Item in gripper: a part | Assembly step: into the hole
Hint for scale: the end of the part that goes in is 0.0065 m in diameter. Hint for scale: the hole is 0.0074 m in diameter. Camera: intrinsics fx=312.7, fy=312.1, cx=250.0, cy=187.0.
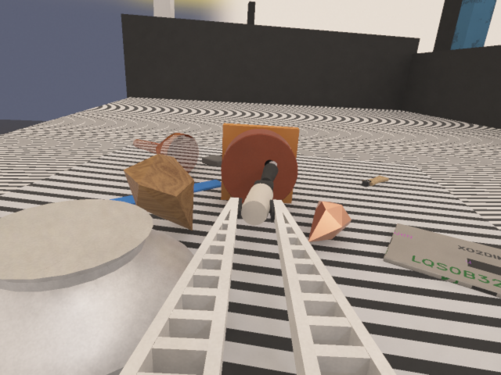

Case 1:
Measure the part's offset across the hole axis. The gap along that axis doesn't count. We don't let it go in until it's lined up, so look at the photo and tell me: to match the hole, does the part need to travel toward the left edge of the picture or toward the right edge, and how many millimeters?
Toward the left edge, 2 mm
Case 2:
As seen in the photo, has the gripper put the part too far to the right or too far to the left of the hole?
It has put it too far to the right.
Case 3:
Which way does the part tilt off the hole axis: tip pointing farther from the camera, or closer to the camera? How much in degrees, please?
farther, 4.9°
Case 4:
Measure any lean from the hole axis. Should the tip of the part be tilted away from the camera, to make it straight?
No
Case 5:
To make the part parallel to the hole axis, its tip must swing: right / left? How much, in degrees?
left, 7.5°
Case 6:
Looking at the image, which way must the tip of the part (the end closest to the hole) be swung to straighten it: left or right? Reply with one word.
left
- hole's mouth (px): x=269, y=164
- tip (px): x=272, y=165
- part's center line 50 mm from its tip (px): x=265, y=183
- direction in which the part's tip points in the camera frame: [0.15, -0.28, 0.95]
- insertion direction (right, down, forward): [0.00, -0.33, 0.94]
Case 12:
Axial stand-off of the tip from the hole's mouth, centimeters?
Can't tell exactly at this size: probably 0 to 1.3 cm. A closer look would settle it.
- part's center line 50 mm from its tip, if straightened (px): x=278, y=188
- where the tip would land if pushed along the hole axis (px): x=272, y=164
